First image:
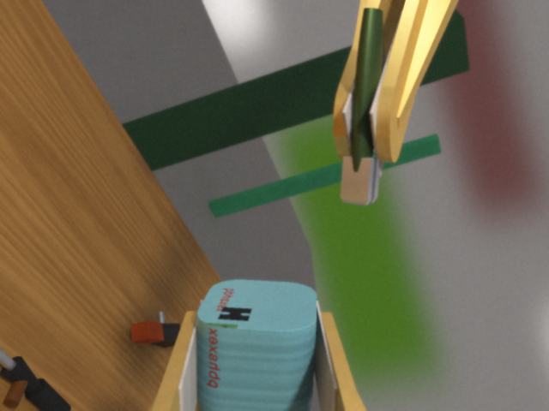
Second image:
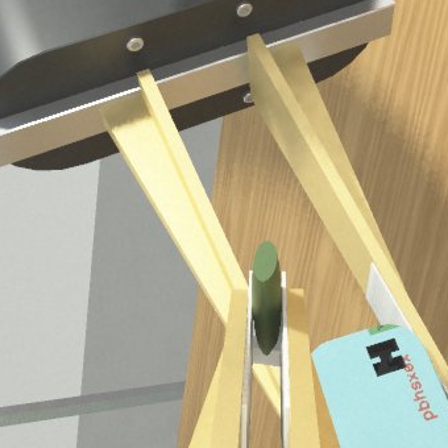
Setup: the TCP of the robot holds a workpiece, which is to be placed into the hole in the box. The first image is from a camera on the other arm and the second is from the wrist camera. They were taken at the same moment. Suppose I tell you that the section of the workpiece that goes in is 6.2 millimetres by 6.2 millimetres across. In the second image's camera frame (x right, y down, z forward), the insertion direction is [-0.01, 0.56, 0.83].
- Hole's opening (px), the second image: x=386, y=357
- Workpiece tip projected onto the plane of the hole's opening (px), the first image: x=351, y=321
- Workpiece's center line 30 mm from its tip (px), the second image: x=266, y=287
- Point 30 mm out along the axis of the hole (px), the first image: x=236, y=188
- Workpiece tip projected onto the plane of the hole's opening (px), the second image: x=269, y=393
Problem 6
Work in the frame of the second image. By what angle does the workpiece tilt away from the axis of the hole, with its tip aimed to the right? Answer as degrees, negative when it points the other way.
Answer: 0.6
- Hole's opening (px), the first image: x=235, y=313
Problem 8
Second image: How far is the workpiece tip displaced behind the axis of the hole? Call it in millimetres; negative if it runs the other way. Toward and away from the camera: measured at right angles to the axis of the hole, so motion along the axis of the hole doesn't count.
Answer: -14
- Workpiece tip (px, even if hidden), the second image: x=269, y=350
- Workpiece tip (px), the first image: x=358, y=202
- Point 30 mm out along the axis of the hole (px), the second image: x=405, y=306
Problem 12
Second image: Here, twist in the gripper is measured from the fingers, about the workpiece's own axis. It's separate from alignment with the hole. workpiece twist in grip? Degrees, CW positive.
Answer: +7.8°
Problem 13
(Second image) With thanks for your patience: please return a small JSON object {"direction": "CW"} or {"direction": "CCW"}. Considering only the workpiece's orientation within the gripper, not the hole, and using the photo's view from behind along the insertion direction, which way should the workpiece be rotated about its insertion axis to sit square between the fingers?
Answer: {"direction": "CCW"}
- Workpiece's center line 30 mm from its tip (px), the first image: x=369, y=60
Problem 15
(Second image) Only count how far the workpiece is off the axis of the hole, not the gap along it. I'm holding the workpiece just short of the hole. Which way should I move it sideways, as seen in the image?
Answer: Right.
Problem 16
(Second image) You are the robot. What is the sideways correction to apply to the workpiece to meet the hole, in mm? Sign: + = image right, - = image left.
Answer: +23 mm
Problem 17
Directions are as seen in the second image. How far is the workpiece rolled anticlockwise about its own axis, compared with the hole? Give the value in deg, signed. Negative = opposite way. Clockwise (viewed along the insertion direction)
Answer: -25.8
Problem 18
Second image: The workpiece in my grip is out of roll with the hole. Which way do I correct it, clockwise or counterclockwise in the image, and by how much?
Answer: Counterclockwise, by 25.8°.
